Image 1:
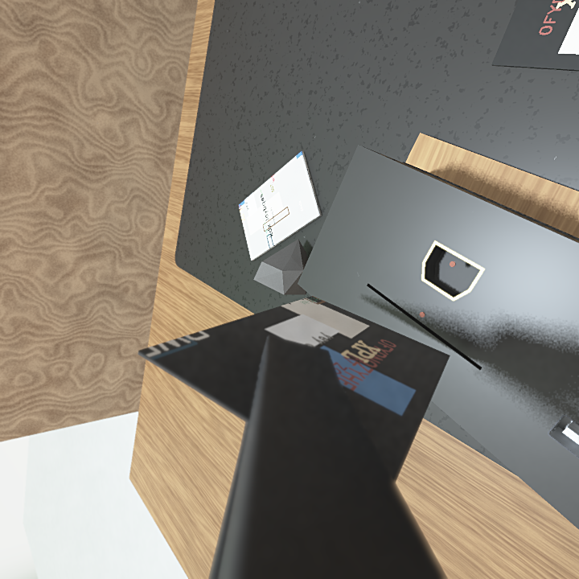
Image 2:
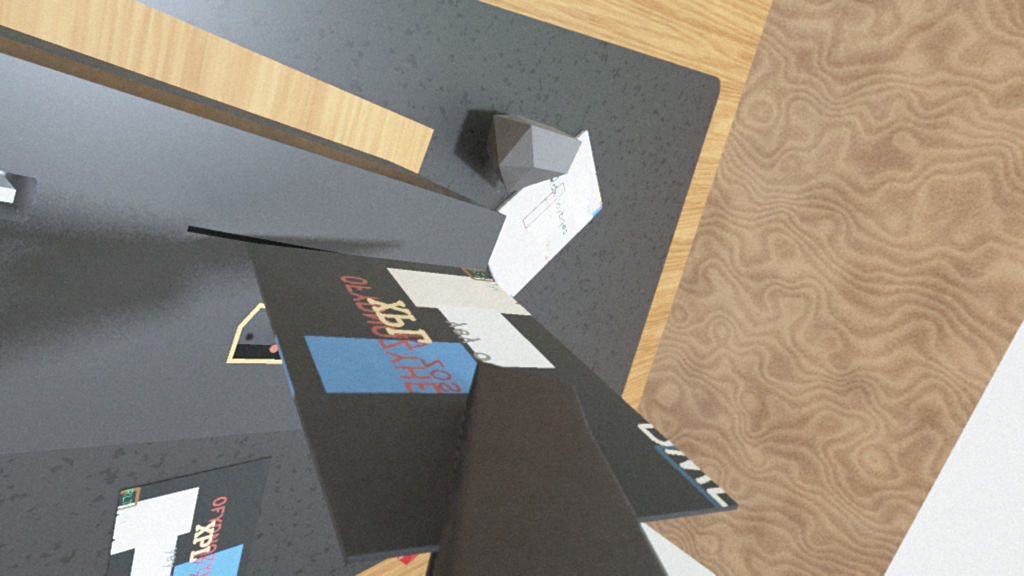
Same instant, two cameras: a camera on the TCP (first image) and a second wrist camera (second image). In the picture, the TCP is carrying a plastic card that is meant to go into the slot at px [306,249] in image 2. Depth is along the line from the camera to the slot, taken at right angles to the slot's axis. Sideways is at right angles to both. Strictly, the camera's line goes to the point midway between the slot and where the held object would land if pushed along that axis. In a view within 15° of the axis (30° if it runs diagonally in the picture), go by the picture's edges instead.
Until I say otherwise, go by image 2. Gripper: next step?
Swing the plastic card's tail end 10 degrees toward the top of the picture and 17 degrees to the far side, pivoting on its tip. Twist it 9 degrees clockwise, as seen from its tail end. Move the plastic card 6.6 mm toward the bottom of the picture and 4.9 mm to the near side. Then push it straight in.
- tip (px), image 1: (376, 324)
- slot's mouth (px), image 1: (418, 322)
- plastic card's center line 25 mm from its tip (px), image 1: (353, 339)
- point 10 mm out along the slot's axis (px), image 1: (404, 323)
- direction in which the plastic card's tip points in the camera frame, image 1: [0.47, -0.12, 0.88]
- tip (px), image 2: (375, 259)
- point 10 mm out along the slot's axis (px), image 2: (330, 265)
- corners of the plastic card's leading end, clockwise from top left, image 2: (253, 242), (476, 269), (475, 272), (253, 247)
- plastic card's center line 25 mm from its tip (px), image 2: (410, 305)
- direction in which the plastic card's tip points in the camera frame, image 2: [-0.45, -0.40, 0.80]
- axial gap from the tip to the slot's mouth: 15.5 mm
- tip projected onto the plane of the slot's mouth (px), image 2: (337, 235)
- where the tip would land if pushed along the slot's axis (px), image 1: (398, 321)
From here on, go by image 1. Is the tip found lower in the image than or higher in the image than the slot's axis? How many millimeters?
1.0 mm higher
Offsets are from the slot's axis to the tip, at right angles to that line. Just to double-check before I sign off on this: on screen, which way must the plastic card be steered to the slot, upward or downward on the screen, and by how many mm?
Downward, 1.0 mm
